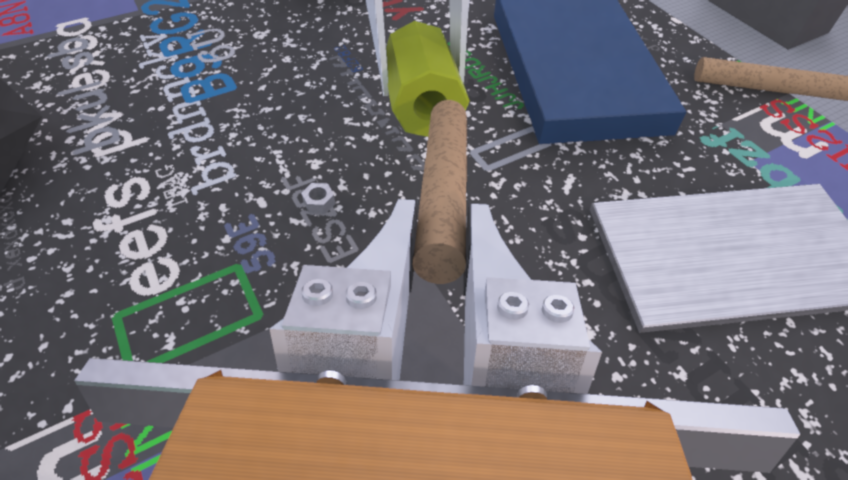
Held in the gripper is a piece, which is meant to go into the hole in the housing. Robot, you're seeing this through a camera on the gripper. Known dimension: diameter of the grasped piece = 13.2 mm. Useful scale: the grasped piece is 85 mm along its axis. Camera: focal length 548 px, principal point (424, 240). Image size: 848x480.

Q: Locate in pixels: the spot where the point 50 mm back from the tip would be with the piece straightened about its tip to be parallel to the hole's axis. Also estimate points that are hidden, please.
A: (476, 207)
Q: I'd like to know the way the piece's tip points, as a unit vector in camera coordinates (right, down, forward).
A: [0.06, -0.61, 0.79]
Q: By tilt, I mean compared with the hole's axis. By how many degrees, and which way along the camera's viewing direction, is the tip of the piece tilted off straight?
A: 11° away from the camera
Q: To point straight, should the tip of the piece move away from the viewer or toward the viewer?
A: toward
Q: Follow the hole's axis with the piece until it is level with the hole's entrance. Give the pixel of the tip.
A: (442, 96)
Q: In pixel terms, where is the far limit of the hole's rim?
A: (434, 119)
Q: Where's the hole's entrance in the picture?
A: (430, 105)
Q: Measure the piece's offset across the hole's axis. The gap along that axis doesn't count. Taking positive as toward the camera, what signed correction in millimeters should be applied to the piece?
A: -2.4 mm
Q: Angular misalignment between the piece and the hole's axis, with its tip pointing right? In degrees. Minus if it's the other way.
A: +9
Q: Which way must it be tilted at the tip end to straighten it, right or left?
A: left
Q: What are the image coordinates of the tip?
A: (448, 116)
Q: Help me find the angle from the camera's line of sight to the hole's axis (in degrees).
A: 33°
